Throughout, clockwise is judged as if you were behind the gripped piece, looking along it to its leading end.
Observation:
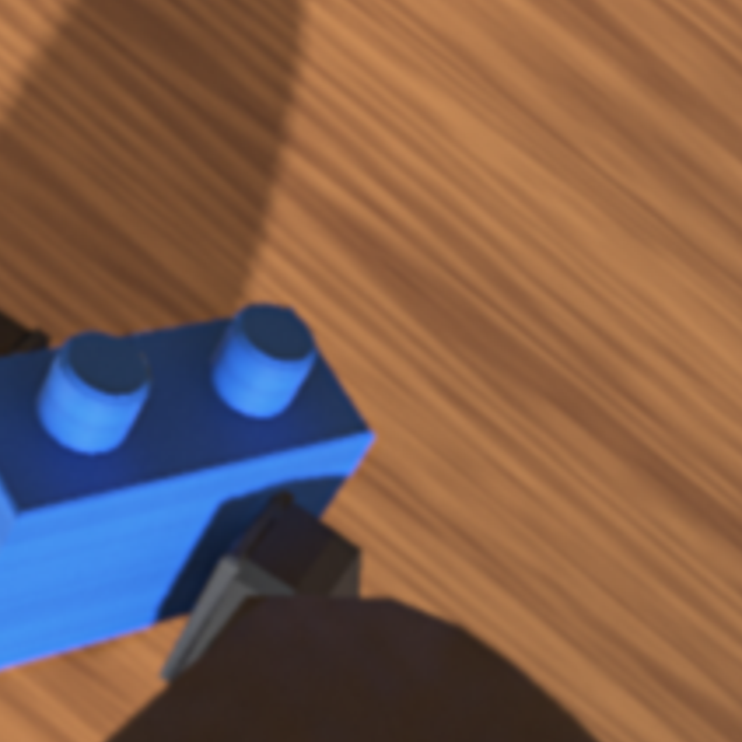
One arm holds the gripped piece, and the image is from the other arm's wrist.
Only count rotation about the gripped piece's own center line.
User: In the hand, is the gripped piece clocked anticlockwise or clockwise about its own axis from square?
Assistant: anticlockwise

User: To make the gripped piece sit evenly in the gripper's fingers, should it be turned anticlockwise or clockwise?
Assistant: clockwise
